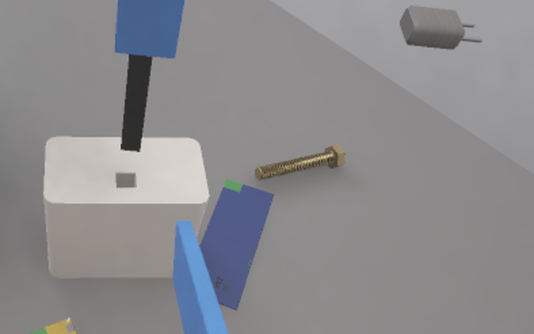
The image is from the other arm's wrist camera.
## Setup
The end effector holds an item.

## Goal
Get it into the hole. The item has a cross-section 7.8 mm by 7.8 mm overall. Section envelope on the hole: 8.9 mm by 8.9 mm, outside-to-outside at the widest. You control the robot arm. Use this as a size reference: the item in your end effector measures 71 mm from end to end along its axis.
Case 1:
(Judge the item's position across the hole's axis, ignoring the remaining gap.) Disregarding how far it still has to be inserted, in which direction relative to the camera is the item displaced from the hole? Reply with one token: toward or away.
toward
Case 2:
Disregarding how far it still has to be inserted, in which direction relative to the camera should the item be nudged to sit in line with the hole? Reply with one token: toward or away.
away
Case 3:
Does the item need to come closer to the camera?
No.
